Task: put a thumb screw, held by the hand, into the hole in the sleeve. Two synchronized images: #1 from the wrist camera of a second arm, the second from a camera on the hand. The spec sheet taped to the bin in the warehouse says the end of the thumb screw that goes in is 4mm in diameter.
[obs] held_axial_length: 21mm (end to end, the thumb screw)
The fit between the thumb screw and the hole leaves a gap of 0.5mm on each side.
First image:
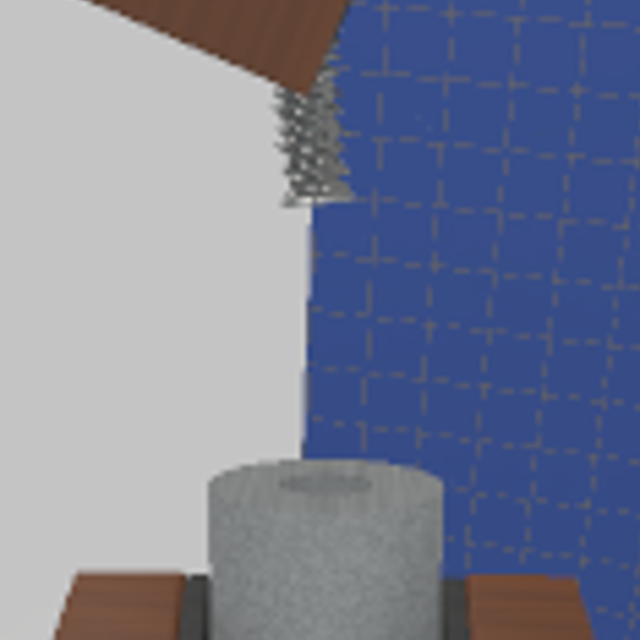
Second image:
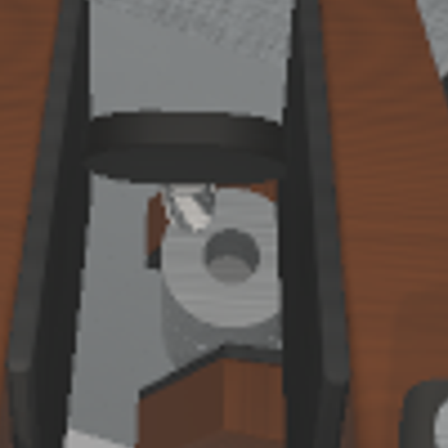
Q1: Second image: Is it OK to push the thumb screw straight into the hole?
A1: Not yet. Swing the thumb screw's tail end 6° away from the camera, pivoting on its leading end. Shift the thumb screw 3.7 mm right and 0.8 mm away from the camera. Then push it straight in.
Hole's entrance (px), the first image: [326, 484]
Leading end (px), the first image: [318, 203]
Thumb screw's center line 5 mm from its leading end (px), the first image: [308, 103]
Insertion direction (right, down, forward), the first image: [-0.01, 0.96, 0.27]
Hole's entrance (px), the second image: [231, 256]
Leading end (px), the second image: [190, 206]
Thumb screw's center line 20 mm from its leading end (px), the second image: [184, 133]
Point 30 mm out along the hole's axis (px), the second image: [249, 121]
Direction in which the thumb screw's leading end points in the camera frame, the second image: [0.02, 0.43, 0.90]
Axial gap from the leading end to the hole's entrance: 14.0 mm
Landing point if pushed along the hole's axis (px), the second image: [187, 260]
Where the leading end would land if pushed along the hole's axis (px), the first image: [316, 468]
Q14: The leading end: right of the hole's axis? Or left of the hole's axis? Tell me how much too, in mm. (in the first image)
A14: Left, 0.5 mm
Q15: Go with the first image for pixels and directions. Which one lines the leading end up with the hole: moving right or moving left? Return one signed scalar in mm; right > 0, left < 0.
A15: 0.5
